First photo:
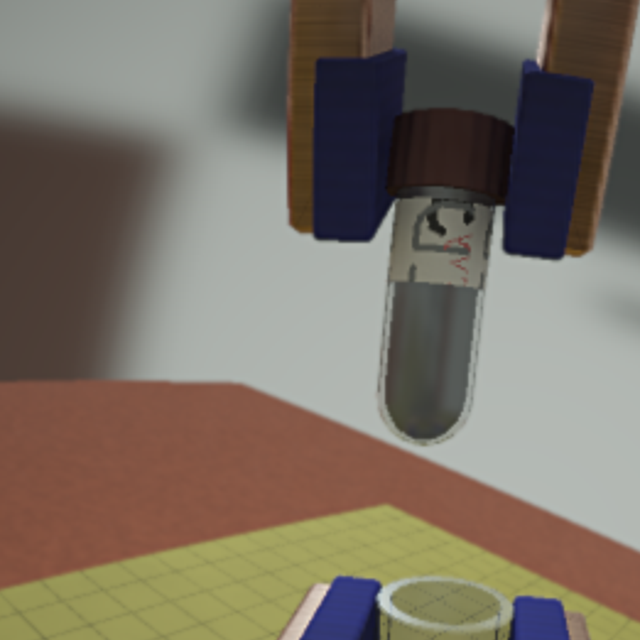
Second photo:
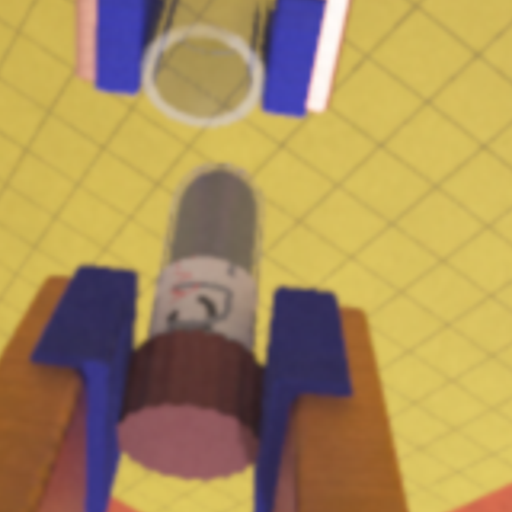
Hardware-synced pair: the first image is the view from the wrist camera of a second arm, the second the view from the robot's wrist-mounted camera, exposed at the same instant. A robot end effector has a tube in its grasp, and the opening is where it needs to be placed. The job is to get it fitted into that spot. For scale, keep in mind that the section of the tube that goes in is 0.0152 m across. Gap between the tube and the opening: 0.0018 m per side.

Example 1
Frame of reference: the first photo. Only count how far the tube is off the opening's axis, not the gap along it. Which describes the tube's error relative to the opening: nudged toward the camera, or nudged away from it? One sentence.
It's nudged away from the camera.
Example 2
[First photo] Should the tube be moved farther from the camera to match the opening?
No
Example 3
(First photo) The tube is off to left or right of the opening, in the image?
Left
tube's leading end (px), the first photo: (420, 444)
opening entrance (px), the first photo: (445, 601)
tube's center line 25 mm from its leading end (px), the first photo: (436, 286)
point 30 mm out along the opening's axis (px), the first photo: (463, 424)
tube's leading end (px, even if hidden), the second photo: (222, 178)
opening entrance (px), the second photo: (201, 78)
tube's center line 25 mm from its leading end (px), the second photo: (207, 292)
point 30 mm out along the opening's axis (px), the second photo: (180, 186)
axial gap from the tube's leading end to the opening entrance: 26.0 mm
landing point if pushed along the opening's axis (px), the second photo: (235, 86)
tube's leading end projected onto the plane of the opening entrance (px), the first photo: (408, 595)
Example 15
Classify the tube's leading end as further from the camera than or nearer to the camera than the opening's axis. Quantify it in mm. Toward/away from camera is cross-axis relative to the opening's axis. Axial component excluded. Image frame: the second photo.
0.5 mm further
